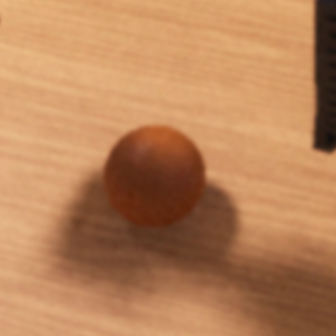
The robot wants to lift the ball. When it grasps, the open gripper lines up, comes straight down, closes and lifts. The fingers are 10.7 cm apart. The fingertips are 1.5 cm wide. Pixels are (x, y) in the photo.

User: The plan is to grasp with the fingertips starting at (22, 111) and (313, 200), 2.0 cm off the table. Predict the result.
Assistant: It's held firmly, and lifts cleanly.
